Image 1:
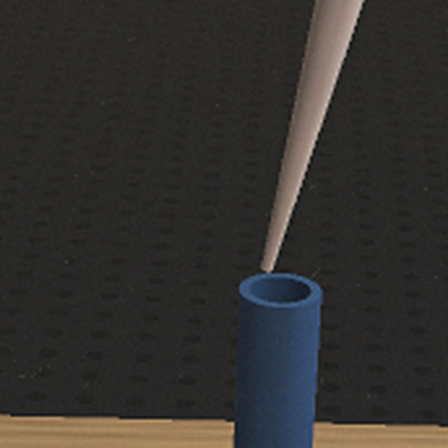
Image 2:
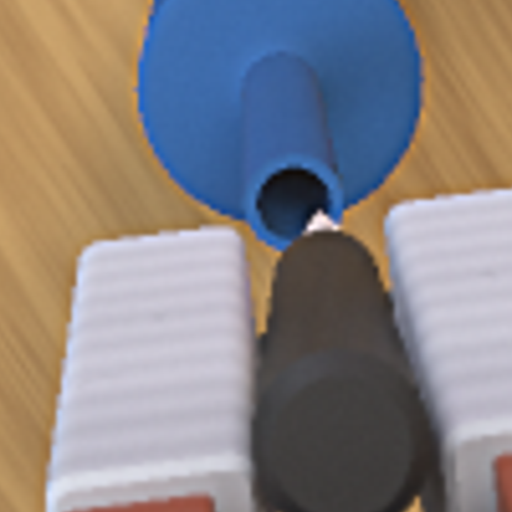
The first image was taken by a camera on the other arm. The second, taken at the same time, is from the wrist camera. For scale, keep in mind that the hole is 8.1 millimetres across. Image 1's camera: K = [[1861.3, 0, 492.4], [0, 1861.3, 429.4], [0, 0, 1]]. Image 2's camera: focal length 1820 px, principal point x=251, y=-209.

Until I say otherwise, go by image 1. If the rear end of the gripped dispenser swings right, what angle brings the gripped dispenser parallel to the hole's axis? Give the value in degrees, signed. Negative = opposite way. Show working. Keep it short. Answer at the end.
Tip at x=266, y=269
30 mm back along its center line: x=323, y=56
If it were straight, that would be at x=276, y=43
The difference has a component of 48.3 px right
At about 8.3 px/mm, that's 48.3 / 8.3 = 5.8 mm
Its rear end leans asin(5.8 / 30) = 11° that way, so its tip points left
=> -11
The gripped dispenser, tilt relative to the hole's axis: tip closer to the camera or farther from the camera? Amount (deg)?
farther, 4 deg
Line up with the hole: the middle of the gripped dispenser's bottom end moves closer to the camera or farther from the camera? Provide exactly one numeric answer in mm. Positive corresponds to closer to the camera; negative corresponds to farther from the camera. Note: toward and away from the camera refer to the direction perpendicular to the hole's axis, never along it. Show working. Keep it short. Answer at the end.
Image 1: tip at x=266, y=269, hole at x=280, y=289
Image 2: tip at x=320, y=219, hole at x=294, y=203
Let g be the gap along the axis, d the offset away from image 1's camera, and s the offset to the right in image 1
s ≈ -1.9 mm
In image 1 it looks 2.6 mm out along the axis: 0.91 g + 0.41 d = 2.6
In image 2 it looks 2.6 mm across the axis (right is positive): -0.91 d - 0.4 s = 2.6
Solving: g = 3.8 mm, d = -2.0 mm
=> -2.0
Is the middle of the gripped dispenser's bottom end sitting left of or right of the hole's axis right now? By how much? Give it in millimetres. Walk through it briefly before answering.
Tip at x=266, y=269, hole at x=280, y=289
Gap along the axis ≈ 3.7 mm
Pushed straight in, it lands at x=265, y=295
Its miss has a component of 14.9 px left
Scale that way ≈ 7.71 px/mm
Offset = 14.9 / 7.71 = 1.9 mm
=> left, 1.9 mm
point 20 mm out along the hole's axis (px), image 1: x=287, y=145
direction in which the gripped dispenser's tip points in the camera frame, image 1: [-0.29, 0.82, 0.50]
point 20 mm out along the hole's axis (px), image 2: x=301, y=262
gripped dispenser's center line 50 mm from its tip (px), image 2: x=326, y=277
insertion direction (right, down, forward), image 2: [-0.01, -0.06, 1.00]
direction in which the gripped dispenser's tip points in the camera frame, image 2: [0.03, 0.14, 0.99]
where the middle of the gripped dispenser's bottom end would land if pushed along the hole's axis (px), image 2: x=319, y=209
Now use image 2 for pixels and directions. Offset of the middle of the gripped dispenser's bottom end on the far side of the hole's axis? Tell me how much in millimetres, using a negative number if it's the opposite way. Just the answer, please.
+1.0
